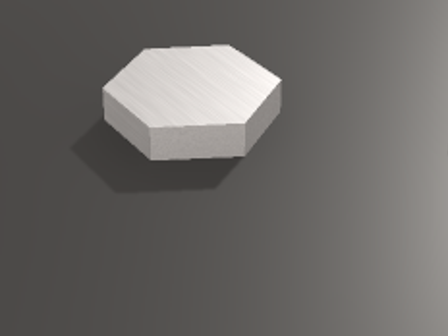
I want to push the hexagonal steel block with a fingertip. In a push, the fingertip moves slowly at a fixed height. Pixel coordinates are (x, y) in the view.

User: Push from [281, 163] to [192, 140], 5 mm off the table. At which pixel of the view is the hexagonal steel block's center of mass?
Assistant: [191, 99]

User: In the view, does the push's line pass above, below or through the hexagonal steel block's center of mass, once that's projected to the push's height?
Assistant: Below it

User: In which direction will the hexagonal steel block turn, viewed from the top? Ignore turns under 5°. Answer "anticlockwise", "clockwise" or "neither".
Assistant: clockwise
